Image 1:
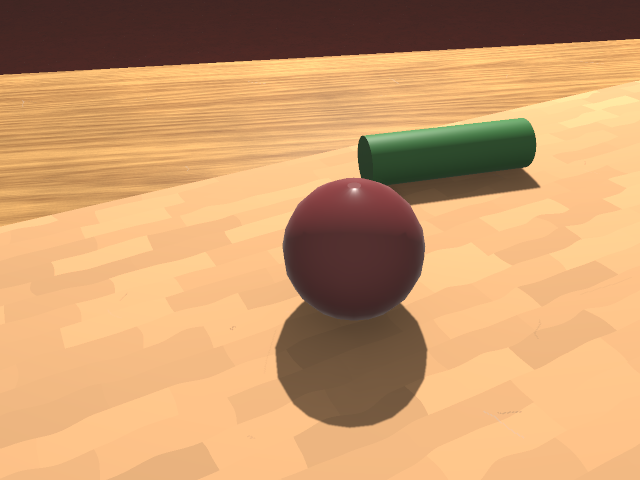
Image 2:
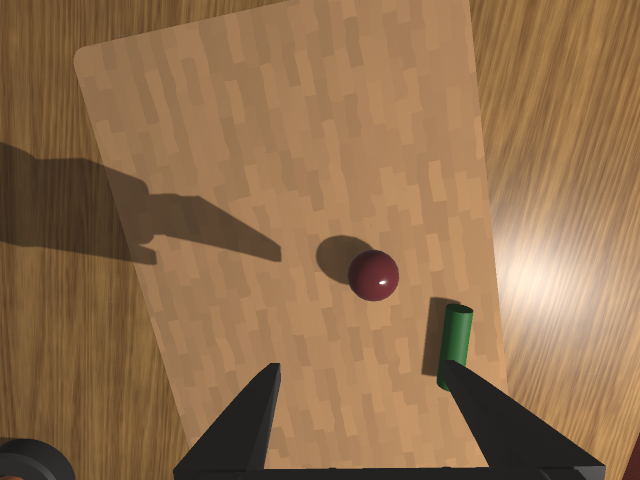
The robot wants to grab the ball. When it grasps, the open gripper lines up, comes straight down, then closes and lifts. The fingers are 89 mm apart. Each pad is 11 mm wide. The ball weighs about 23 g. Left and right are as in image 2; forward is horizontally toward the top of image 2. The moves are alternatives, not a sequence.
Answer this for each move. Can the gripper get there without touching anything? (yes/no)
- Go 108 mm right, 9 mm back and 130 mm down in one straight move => no
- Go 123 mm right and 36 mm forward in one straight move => yes
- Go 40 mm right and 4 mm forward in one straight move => yes
